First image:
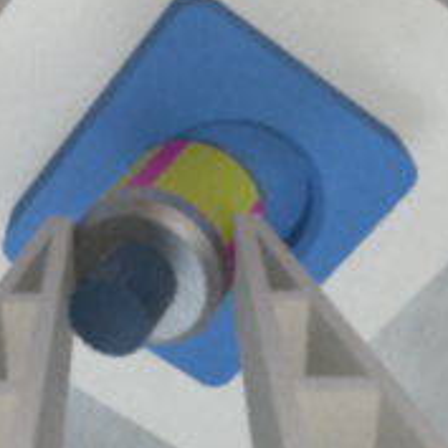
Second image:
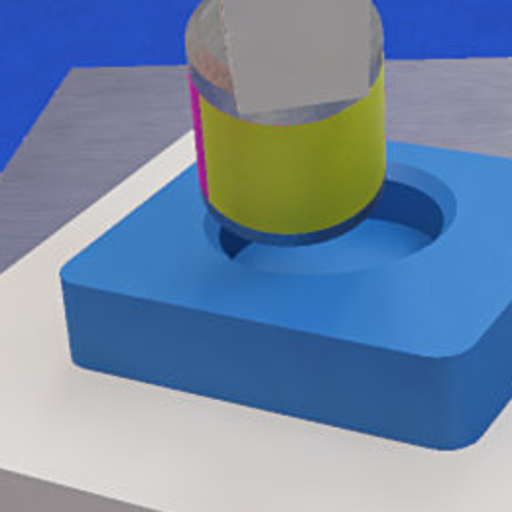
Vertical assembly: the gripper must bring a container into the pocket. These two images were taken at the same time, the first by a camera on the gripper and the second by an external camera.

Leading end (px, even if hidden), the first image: (199, 200)
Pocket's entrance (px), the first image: (228, 209)
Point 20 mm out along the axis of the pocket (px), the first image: (237, 261)
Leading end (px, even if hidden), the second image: (292, 186)
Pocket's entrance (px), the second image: (329, 212)
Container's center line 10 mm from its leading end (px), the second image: (289, 133)
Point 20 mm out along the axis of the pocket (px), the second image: (316, 80)
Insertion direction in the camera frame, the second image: [0.10, 0.96, 0.26]
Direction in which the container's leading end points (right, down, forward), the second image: [0.05, 0.81, 0.58]
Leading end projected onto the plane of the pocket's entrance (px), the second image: (297, 236)
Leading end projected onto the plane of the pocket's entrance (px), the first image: (197, 182)
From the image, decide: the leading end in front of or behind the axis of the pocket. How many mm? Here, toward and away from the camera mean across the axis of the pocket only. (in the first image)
In front, 6.1 mm
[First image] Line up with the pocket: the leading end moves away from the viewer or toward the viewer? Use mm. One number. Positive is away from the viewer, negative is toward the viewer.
6.1
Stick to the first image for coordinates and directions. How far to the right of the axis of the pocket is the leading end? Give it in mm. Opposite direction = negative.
-5.0
